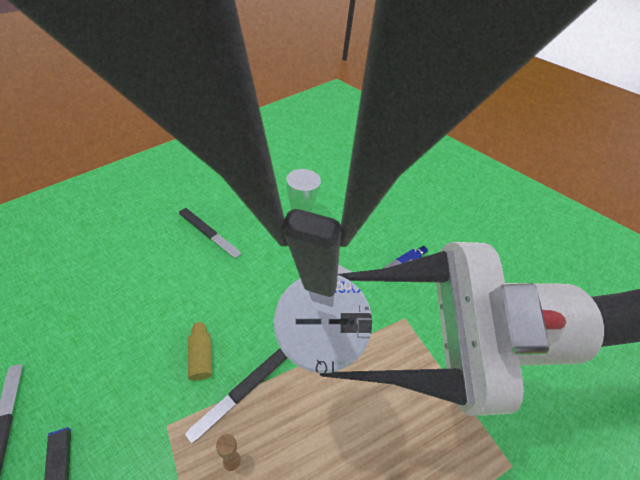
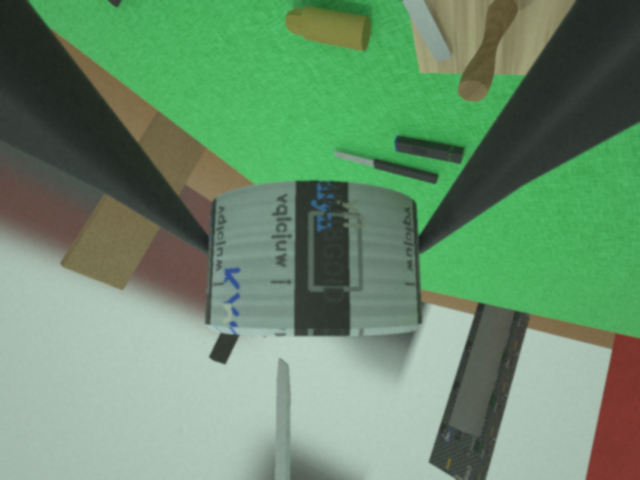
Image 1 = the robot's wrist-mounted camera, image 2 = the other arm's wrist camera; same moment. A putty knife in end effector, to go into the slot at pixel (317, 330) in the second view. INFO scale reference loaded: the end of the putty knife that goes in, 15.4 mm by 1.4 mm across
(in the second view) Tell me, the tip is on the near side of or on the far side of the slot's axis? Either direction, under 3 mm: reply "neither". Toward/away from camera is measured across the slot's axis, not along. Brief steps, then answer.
Tip at (283, 361), slot at (317, 330)
Gap along the axis ≈ 10.8 mm
Pushed straight in, it lands at (284, 327)
Its miss has a component of 3.1 px to the far side
Scale that way ≈ 0.23 px/mm
Offset = 3.1 / 0.23 = 13.5 mm
=> Far side
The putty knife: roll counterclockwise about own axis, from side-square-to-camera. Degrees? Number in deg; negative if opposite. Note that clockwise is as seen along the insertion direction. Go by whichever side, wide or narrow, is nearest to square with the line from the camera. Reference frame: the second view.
-12
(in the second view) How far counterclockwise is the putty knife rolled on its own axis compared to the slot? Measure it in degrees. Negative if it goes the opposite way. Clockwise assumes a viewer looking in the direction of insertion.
-16
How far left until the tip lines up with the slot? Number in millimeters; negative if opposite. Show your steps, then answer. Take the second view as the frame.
Tip at (283, 361), slot at (317, 330)
Gap along the axis ≈ 10.8 mm
Pushed straight in, it lands at (284, 327)
Its miss has a component of 33.3 px left
Scale that way ≈ 3.18 px/mm
Offset = 33.3 / 3.18 = 10.5 mm
=> -10.5
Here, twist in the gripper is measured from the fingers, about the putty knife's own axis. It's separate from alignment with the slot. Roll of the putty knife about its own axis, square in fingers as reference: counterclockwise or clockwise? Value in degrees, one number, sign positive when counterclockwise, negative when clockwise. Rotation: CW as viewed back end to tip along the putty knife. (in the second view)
-16
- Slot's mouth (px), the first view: (341, 321)
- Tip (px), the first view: (322, 303)
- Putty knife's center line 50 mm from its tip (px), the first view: (320, 290)
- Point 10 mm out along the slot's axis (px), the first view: (341, 320)
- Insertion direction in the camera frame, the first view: [0.00, 0.32, 0.95]
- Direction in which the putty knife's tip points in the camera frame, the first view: [0.03, 0.32, 0.95]
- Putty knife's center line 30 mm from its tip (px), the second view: (282, 459)
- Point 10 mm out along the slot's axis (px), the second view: (317, 365)
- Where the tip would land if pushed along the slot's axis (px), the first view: (322, 306)
